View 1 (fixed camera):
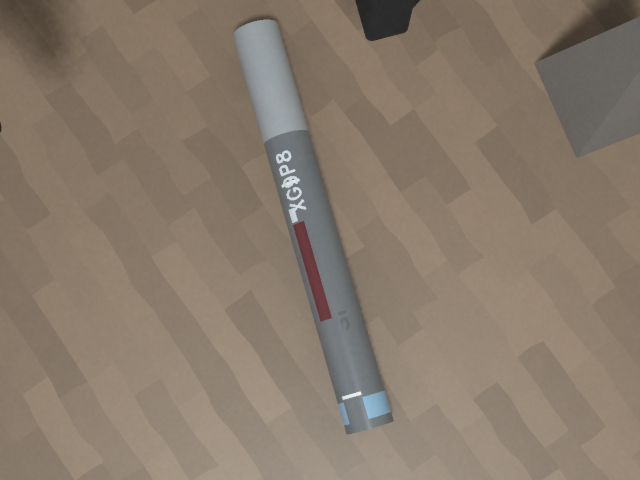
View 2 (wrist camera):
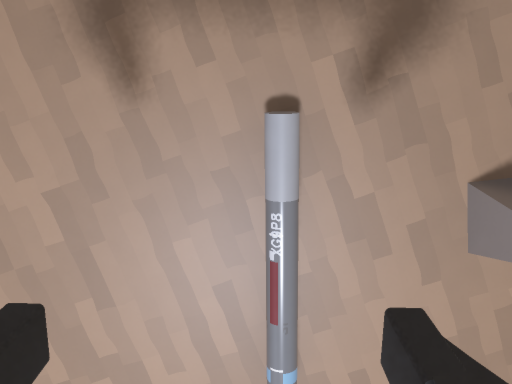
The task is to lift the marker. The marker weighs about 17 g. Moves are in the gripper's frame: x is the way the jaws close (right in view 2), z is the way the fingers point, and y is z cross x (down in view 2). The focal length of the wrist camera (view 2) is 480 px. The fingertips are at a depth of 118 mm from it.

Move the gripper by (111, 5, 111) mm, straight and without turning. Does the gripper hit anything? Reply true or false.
true

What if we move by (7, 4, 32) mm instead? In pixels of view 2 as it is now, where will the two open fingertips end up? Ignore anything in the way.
(115, 292) and (377, 295)

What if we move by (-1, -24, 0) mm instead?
(34, 240) and (386, 244)
